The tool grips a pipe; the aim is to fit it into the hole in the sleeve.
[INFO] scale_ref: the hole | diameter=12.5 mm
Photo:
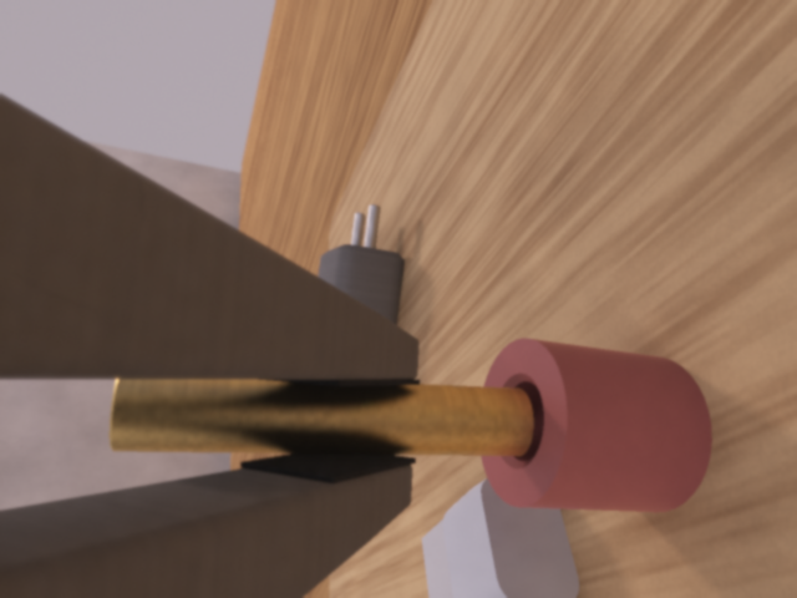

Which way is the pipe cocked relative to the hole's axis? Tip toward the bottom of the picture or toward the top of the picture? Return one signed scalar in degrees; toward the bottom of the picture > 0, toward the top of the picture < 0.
-3
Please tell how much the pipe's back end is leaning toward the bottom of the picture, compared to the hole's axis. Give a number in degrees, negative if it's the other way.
3
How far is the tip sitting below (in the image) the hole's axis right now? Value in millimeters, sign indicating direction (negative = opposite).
0.2
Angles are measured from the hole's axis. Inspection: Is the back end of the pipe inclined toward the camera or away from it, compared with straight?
The back end is inclined 4° away from the camera.
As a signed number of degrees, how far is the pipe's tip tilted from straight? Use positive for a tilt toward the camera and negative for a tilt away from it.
+4°
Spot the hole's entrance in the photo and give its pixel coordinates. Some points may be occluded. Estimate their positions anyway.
x=517, y=420
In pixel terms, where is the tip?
x=517, y=421
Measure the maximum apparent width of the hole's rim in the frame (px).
80
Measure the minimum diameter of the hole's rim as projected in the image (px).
42
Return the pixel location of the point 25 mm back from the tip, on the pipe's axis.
x=360, y=417
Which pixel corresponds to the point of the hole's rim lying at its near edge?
x=539, y=422
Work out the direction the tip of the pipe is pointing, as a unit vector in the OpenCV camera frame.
[0.96, 0.08, 0.27]
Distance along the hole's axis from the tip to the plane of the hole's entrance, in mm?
0.6 mm
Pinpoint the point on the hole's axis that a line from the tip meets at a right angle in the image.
x=513, y=419
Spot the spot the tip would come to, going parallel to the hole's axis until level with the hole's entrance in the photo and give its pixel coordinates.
x=521, y=422
